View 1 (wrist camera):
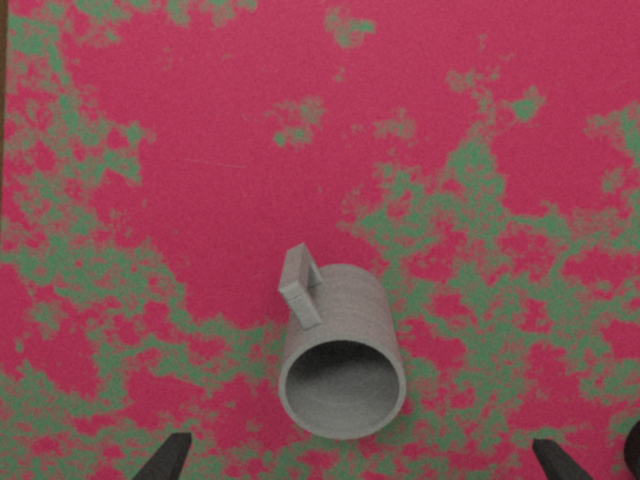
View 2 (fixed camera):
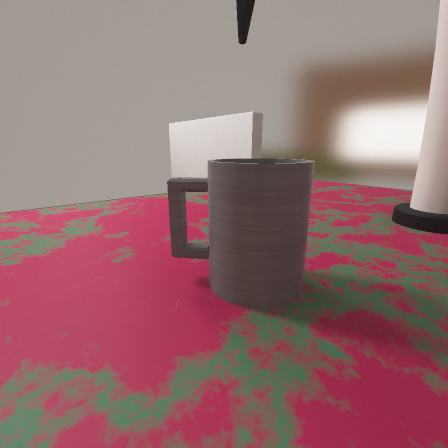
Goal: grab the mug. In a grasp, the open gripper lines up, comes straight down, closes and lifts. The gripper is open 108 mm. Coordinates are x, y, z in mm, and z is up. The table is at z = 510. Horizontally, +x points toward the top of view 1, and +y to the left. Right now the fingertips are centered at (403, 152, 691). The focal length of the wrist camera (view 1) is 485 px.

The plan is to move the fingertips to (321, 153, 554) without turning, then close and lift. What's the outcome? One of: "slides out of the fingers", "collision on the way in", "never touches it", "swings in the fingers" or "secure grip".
slides out of the fingers

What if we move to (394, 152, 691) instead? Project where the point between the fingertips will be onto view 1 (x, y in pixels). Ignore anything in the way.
(359, 463)

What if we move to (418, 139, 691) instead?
(404, 402)

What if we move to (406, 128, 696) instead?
(440, 445)

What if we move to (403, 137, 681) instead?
(403, 418)

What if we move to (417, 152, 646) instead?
(355, 327)

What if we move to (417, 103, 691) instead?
(521, 407)

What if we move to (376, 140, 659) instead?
(382, 434)

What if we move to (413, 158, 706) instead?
(341, 452)
